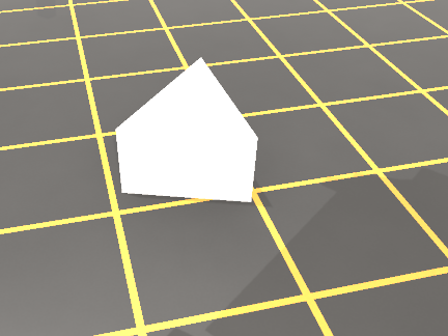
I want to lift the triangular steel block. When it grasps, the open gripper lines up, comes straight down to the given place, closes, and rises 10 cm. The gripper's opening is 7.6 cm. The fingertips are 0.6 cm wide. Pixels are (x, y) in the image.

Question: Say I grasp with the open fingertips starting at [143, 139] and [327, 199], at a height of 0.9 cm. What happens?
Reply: It's held firmly, and lifts cleanly.
